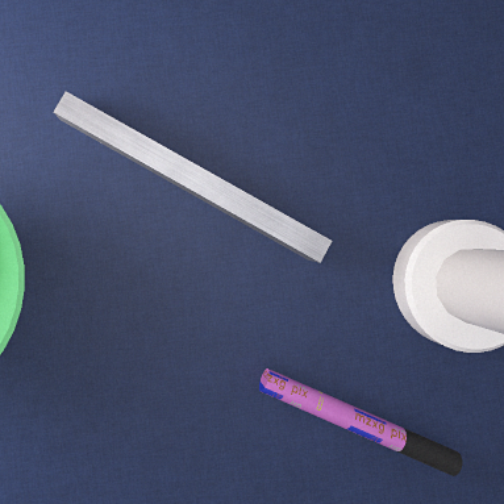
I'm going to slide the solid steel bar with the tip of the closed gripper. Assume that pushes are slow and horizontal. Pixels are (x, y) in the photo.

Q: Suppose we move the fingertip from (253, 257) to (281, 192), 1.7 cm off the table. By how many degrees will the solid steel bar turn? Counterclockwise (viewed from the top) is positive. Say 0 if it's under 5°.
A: 18
